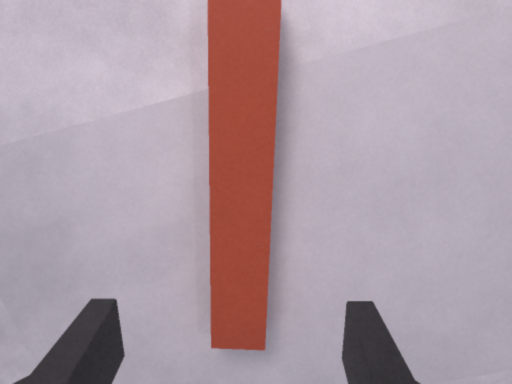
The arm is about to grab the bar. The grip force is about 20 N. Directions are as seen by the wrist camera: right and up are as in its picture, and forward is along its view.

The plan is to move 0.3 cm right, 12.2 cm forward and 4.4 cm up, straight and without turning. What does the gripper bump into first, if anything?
Nothing
